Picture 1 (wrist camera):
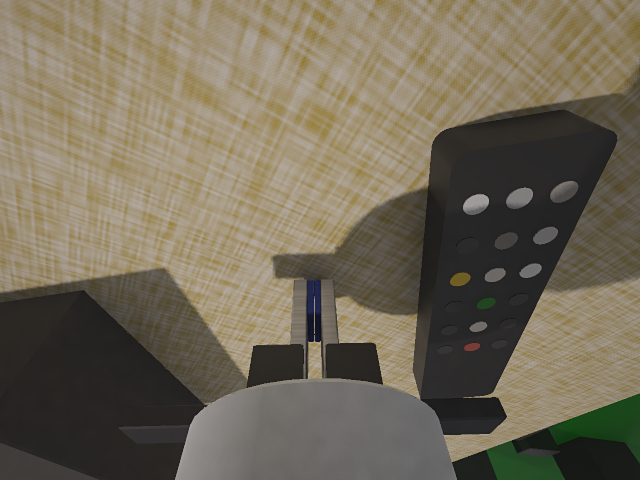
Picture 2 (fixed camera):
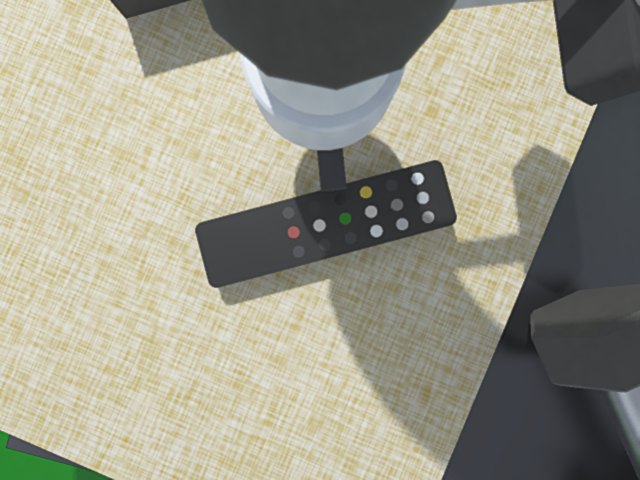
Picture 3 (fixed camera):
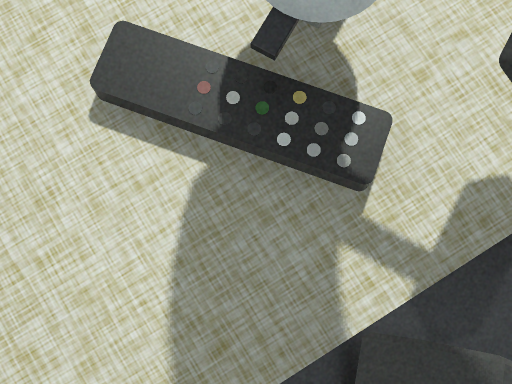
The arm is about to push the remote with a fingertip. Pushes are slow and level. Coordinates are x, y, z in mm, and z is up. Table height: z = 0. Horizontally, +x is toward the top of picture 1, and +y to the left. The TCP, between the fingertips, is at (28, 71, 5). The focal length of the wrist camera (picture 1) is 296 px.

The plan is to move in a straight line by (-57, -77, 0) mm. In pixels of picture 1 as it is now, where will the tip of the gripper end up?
(454, 358)

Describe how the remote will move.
It slides, and turns counterclockwise by about 20° (seen from above).
